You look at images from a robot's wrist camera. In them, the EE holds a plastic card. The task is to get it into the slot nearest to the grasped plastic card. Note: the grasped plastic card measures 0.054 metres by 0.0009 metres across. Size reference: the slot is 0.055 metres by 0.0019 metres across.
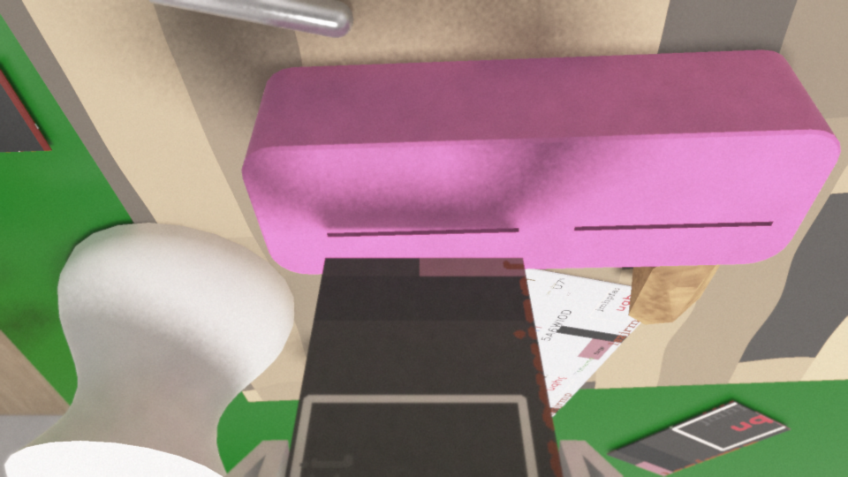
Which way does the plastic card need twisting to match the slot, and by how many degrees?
Counterclockwise, 3°
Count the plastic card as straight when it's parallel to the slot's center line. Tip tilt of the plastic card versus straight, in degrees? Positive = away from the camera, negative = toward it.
+10°
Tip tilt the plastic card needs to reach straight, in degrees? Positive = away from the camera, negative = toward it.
-10°
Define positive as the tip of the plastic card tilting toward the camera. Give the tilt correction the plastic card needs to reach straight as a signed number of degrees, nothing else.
10
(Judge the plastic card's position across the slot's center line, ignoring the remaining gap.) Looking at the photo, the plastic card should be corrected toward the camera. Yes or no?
No
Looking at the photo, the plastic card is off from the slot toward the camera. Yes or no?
Yes
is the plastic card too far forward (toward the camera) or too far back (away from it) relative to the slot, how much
too far forward, 1.4 mm
